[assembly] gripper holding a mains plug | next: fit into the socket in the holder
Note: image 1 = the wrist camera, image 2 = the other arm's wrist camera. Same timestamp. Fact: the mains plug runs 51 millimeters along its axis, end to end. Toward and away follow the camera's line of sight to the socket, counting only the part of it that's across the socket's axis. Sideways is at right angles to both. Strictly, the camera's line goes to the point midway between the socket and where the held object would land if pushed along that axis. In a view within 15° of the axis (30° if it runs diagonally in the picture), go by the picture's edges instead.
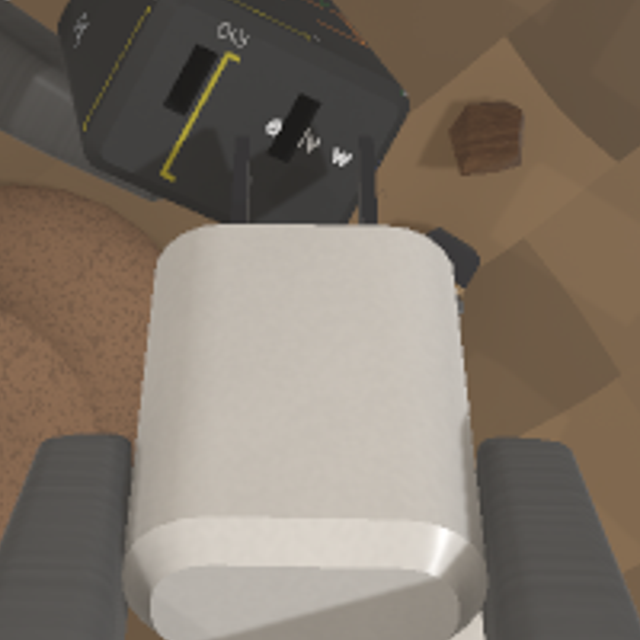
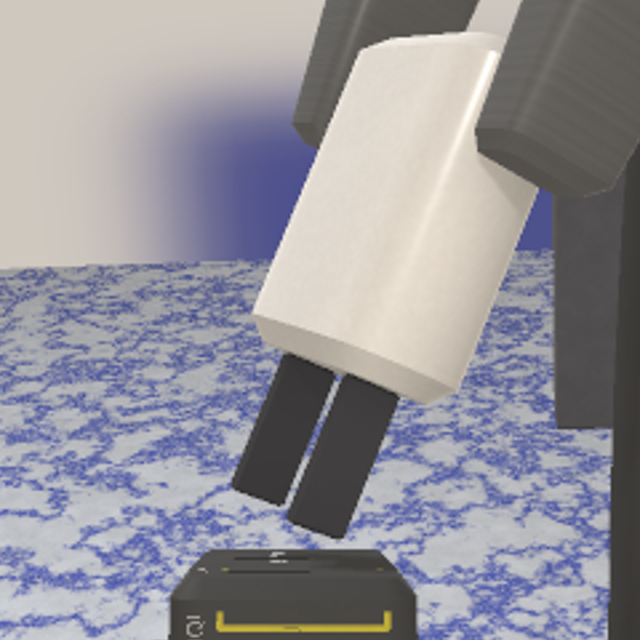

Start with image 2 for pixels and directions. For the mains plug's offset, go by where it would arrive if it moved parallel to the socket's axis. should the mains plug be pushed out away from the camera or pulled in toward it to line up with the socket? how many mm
pulled in toward the camera, 7 mm

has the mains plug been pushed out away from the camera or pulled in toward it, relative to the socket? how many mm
pushed out away from the camera, 7 mm

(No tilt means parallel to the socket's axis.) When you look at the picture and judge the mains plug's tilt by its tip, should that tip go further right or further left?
The tip should go further right.

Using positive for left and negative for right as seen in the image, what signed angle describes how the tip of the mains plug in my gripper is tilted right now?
22.2°

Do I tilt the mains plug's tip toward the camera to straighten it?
Yes.

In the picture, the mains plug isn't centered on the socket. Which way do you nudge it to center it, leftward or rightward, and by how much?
Leftward, 1 mm
